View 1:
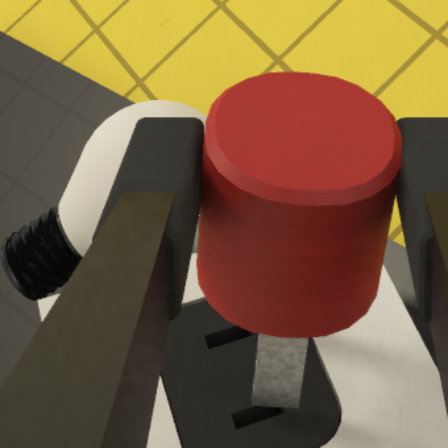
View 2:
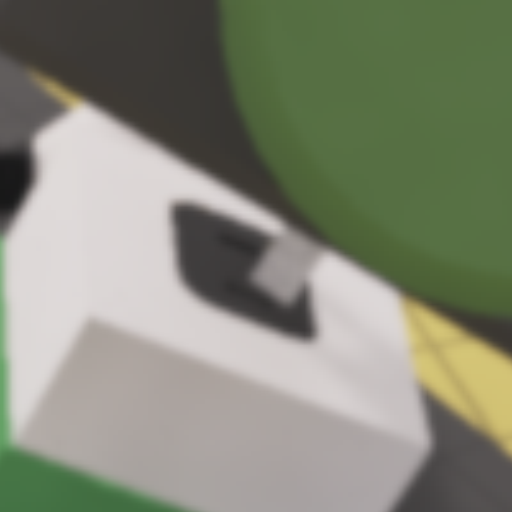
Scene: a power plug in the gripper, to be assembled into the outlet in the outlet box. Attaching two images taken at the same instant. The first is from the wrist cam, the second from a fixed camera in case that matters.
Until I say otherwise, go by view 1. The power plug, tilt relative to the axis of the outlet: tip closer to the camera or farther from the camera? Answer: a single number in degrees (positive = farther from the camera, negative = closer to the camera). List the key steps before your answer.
If it were straight, the power plug would be seen about 32° from end-on
It's seen about 38° from end-on
Its back end leans 38 - 32 = 6° farther from the camera, so its tip points closer to the camera
=> -6
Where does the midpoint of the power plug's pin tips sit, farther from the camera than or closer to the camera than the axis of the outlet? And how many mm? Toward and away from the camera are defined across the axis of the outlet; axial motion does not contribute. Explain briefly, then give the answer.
View 1: tip at [275, 364], outlet at [243, 372]
View 2: tip at [276, 277], outlet at [243, 269]
Let g be the gap along the axis, d the offset away from view 1's camera, and s the offset to the right in view 1
s ≈ 4.5 mm
In view 1 it looks 0.8 mm out along the axis: 0.52 g + 0.85 d - 0.02 s = 0.8
In view 2 it looks 1.3 mm out along the axis: 0.9 g + 0.44 d + 0.03 s = 1.3
Solving: g = 1.1 mm, d = 0.4 mm
=> farther, 0.4 mm
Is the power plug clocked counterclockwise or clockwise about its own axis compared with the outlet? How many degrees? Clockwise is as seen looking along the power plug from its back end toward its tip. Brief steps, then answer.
Across its tip, its midline runs from [252, 362] to [297, 365]
Matched to the outlet, that would run from [254, 369] to [296, 358]
So it's rolled about 20° clockwise
=> clockwise, 20 deg
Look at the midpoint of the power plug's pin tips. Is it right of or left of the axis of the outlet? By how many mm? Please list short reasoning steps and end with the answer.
Tip at [275, 364], outlet at [243, 372]
Gap along the axis ≈ 1.1 mm
Pushed straight in, it lands at [275, 368]
Its miss has a component of 32.0 px right
Scale that way ≈ 7.13 px/mm
Offset = 32.0 / 7.13 = 4.5 mm
=> right, 4.5 mm
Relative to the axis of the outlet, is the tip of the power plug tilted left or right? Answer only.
left
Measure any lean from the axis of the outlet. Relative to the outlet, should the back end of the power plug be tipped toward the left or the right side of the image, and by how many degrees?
Toward the left side, 6 degrees
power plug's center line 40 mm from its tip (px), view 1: [302, 147]
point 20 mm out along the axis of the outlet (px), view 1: [238, 285]
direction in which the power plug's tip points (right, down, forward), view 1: [-0.08, 0.85, 0.51]
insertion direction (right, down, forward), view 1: [0.01, 0.80, 0.60]
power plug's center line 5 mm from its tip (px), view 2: [296, 250]
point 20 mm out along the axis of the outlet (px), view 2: [312, 155]
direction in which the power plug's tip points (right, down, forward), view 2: [-0.56, 0.75, 0.35]
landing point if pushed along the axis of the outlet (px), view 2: [272, 283]
